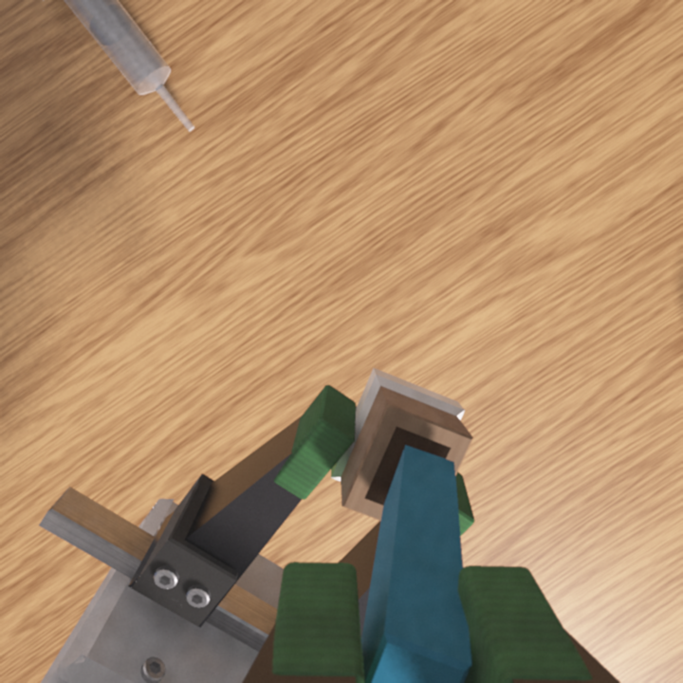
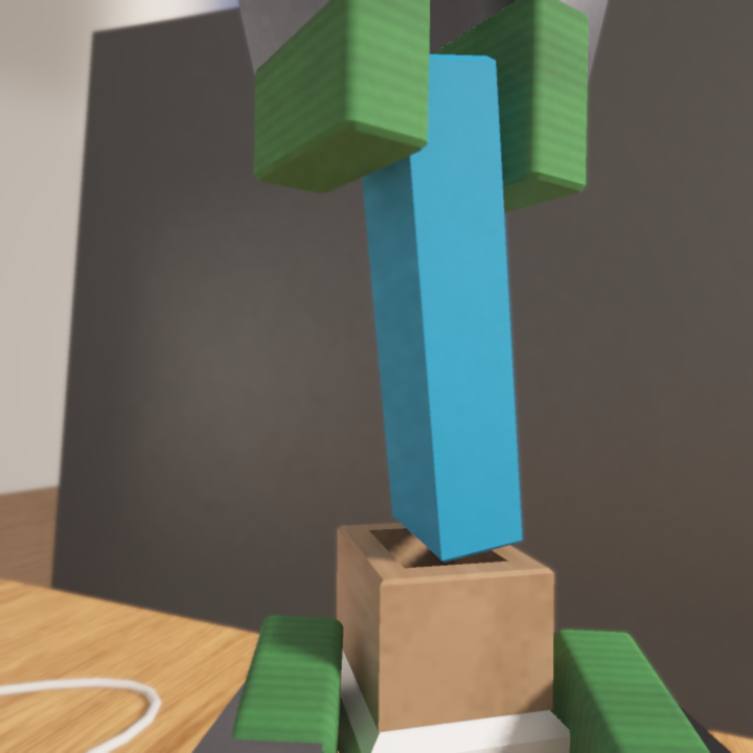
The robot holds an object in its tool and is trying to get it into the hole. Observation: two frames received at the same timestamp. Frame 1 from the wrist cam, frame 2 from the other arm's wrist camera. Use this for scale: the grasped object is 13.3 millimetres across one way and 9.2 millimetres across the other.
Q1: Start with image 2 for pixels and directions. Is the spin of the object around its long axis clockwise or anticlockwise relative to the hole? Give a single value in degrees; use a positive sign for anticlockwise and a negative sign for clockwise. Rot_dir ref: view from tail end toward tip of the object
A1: 5.5
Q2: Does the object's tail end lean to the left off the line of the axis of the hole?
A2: Yes
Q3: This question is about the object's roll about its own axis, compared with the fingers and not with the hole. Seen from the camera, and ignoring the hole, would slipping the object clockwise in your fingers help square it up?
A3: No
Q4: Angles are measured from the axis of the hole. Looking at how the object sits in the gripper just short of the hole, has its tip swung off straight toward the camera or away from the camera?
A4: Its tip has swung 9.8° away from the camera.
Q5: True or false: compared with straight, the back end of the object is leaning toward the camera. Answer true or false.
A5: true
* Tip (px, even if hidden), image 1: (418, 483)
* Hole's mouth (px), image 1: (407, 473)
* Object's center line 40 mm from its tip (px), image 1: (409, 647)
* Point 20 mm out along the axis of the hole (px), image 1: (425, 525)
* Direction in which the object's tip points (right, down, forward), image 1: [0.16, -0.23, 0.96]
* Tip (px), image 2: (453, 531)
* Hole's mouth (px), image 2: (432, 544)
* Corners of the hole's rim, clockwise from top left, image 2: (368, 530), (454, 525), (508, 561), (404, 568)
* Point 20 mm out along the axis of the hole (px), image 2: (434, 364)
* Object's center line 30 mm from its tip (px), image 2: (433, 257)
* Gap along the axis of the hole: 1.5 mm
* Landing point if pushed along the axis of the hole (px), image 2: (453, 544)
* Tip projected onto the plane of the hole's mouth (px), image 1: (416, 480)
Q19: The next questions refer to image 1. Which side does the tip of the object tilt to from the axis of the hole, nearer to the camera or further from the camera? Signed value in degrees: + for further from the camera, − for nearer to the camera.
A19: -0.3
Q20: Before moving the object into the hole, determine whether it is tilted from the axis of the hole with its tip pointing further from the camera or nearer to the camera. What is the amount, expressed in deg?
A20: Nearer, 0.3 deg
